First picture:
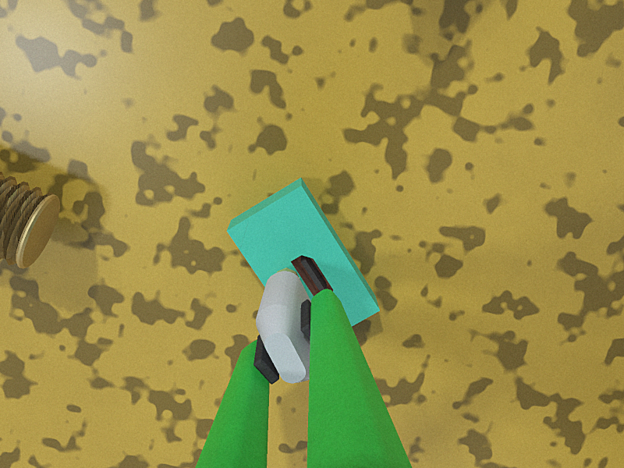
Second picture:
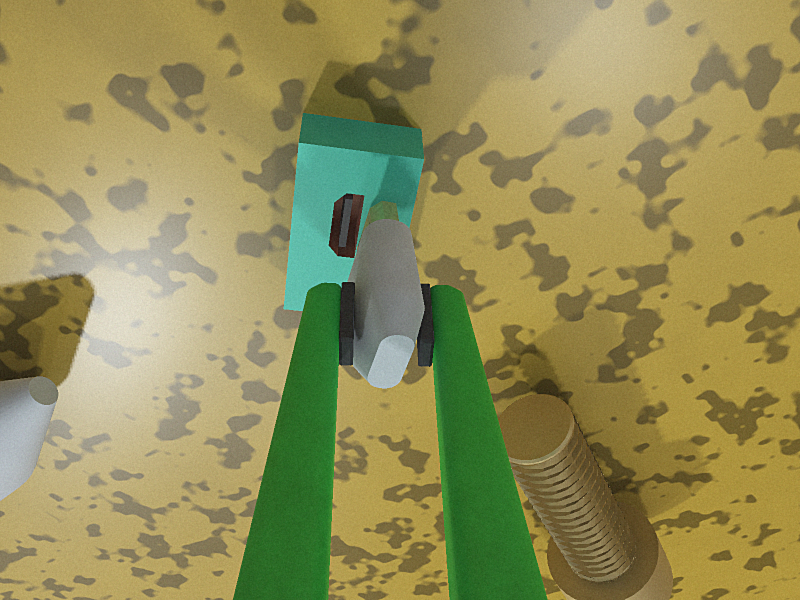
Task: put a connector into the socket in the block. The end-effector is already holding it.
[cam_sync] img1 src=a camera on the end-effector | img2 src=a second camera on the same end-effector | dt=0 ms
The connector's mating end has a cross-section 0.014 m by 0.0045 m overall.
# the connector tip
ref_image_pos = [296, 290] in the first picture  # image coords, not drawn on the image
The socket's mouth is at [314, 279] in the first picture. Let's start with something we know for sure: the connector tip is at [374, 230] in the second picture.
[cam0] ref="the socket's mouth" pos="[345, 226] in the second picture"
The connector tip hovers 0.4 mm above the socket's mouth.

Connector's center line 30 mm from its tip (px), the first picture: [287, 348]
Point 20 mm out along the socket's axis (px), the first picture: [316, 310]
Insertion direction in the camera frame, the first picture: [-0.02, -0.28, 0.96]
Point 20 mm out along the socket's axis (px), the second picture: [342, 296]
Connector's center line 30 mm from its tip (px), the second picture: [388, 343]
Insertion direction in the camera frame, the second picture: [-0.02, -0.66, 0.75]
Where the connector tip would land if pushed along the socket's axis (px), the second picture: [374, 229]
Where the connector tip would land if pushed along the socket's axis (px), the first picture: [296, 290]
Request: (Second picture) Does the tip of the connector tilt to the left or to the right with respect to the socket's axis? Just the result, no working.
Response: Left
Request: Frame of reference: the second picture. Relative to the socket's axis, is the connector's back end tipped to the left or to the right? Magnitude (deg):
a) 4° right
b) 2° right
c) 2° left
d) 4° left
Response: a
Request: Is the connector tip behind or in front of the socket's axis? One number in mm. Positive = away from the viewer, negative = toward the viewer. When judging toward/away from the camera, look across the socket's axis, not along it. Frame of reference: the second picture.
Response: 0.5
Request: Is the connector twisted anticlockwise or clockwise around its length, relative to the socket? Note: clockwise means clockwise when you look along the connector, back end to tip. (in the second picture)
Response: Clockwise
